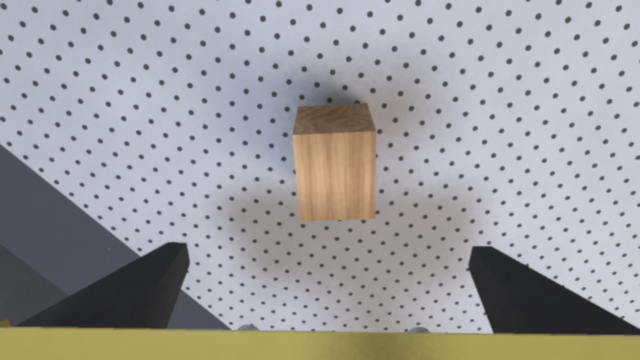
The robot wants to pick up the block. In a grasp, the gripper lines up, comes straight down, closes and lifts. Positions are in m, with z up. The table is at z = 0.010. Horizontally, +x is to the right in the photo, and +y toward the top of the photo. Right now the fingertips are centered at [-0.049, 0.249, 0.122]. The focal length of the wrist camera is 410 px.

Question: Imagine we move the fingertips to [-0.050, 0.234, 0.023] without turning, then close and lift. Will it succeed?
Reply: Yes.

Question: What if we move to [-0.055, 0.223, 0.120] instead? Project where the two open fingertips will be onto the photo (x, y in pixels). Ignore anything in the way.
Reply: [184, 306] and [439, 310]

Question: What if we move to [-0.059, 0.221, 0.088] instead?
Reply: [197, 258] and [412, 260]

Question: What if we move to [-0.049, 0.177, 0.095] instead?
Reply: [227, 341] and [426, 343]

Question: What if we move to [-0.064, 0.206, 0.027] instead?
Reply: [221, 214] and [381, 216]

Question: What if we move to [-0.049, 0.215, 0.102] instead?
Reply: [214, 289] and [441, 292]

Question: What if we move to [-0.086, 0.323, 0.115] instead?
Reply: [23, 17] and [371, 20]

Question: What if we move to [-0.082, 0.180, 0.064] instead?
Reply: [177, 289] and [352, 292]

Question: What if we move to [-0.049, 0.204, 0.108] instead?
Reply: [214, 319] and [441, 322]
